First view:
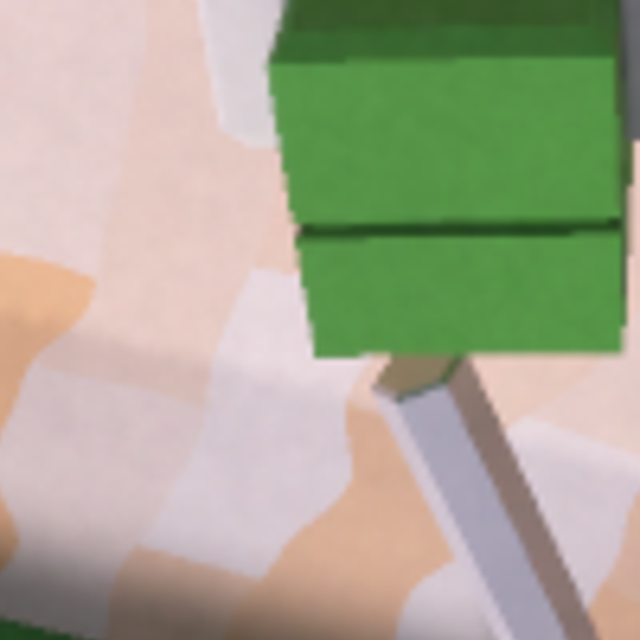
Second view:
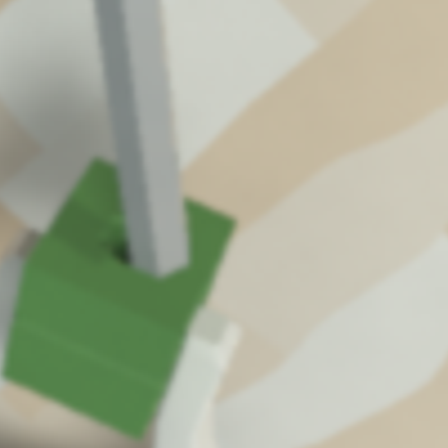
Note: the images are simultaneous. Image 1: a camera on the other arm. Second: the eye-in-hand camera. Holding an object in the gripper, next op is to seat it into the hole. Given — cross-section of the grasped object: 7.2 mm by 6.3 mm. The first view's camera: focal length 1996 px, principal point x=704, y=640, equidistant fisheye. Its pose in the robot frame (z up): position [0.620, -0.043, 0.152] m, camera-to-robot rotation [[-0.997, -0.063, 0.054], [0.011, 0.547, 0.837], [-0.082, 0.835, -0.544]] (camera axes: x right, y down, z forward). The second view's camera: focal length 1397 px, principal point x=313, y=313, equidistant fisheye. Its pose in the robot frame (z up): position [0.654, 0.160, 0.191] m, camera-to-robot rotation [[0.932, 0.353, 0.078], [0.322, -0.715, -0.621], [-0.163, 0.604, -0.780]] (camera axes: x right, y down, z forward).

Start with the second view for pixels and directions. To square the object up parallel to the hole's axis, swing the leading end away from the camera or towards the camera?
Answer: towards
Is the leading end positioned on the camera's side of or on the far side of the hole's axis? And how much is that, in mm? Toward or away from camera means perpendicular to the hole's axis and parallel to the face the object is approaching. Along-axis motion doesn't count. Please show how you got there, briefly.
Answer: The second view: leading end at x=161, y=256, hole at x=135, y=240
The first view: leading end at x=416, y=365, hole at x=481, y=253
Let g be the gap along the axis, d the offset away from the second view's camera, and s the offset to the right in the second view
s ≈ 3.5 mm
In the second view it looks -0.9 mm out along the axis: 0.7 g + 0.72 d - 0.01 s = -0.9
In the first view it looks 7.2 mm out along the axis: 0.79 g - 0.58 d - 0.18 s = 7.2
Solving: g = 5.3 mm, d = -6.3 mm
Answer: 6.3 mm to the camera's side
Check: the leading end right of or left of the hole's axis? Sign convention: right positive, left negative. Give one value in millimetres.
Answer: 3.5
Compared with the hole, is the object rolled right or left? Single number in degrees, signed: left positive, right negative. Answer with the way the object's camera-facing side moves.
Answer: -19
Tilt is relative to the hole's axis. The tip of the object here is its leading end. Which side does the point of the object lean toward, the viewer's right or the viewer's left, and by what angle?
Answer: The viewer's right, 18°
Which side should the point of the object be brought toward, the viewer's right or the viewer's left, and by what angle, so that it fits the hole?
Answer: The viewer's left, 18°
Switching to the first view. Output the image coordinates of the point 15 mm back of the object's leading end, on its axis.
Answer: x=493, y=526
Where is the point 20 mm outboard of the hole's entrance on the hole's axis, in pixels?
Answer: x=502, y=462
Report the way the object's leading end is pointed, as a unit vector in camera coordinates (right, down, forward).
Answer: [-0.29, -0.70, -0.65]
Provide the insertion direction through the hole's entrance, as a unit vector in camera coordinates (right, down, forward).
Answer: [0.00, -0.65, -0.76]
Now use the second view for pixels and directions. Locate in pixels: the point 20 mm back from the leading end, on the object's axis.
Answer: x=144, y=128
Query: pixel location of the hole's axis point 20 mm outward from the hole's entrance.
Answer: x=172, y=121
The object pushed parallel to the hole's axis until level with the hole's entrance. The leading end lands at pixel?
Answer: x=151, y=285
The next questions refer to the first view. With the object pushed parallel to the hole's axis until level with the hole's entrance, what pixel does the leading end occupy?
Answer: x=408, y=306
